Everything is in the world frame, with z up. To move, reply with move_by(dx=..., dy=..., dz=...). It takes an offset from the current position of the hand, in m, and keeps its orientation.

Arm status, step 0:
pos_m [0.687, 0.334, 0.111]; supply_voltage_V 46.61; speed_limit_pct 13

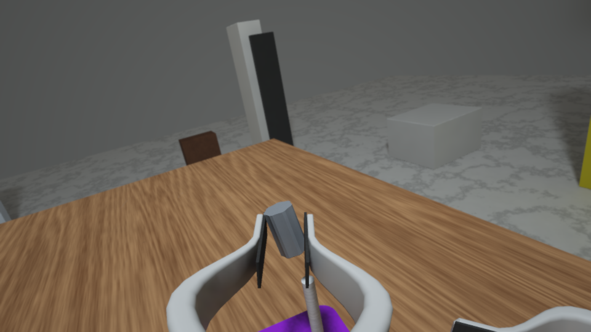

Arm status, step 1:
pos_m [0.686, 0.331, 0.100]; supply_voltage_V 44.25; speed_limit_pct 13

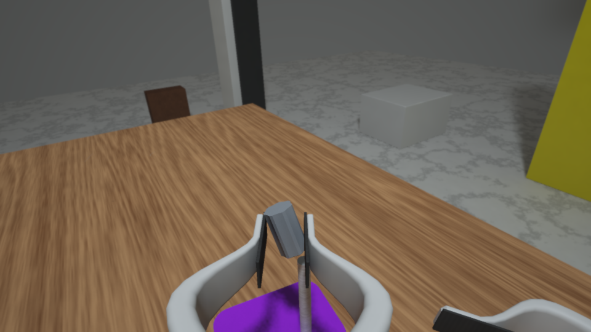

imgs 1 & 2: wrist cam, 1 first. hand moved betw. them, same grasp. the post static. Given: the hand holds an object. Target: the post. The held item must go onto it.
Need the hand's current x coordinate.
0.686 m

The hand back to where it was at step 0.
move_by(dx=0.001, dy=0.003, dz=0.011)

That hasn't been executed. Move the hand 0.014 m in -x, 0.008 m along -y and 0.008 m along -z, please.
move_by(dx=-0.014, dy=-0.008, dz=-0.008)
